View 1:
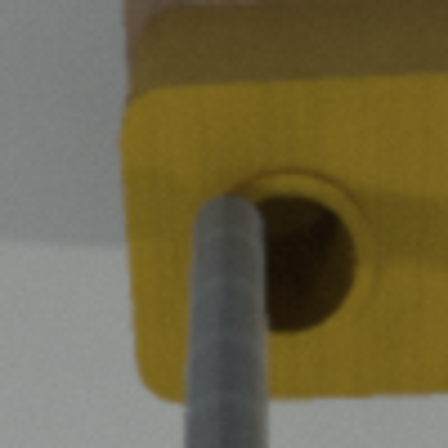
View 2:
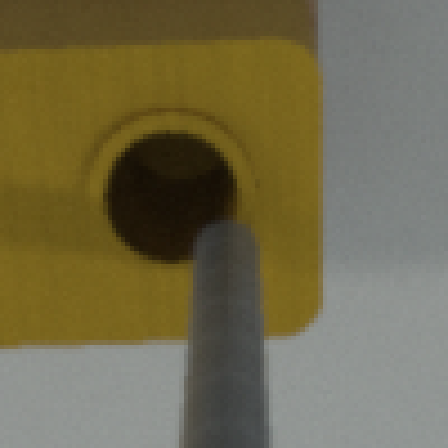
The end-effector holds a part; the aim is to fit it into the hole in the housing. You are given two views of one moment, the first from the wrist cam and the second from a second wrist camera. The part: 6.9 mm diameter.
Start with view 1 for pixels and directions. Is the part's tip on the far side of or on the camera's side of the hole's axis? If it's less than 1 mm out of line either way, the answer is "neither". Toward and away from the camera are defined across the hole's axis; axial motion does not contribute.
Camera's side

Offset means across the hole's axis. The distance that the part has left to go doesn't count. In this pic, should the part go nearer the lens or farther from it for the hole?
Farther

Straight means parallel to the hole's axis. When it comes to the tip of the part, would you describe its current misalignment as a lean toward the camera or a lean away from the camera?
Toward

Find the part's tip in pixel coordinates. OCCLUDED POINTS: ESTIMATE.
[227, 229]

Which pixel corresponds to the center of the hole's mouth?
[286, 266]

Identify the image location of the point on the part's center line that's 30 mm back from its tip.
[226, 382]

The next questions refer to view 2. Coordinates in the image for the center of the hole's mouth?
[171, 198]

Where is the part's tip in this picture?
[227, 252]

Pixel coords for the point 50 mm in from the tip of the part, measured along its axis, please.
[225, 421]

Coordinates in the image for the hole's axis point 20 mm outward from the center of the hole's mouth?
[164, 265]

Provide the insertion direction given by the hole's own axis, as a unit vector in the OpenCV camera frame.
[0.03, -0.53, 0.84]

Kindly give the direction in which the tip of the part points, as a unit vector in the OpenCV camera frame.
[0.03, -0.46, 0.89]

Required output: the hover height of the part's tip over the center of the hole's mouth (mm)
3.1 mm

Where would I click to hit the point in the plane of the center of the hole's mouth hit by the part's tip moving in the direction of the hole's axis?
[227, 242]

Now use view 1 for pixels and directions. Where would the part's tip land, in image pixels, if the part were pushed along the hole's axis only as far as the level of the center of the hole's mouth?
[227, 218]

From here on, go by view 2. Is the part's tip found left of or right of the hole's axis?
Right

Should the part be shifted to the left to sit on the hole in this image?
Yes

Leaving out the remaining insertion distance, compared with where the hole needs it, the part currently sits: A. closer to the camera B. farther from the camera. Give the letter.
B

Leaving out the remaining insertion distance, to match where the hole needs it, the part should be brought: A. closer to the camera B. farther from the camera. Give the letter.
A
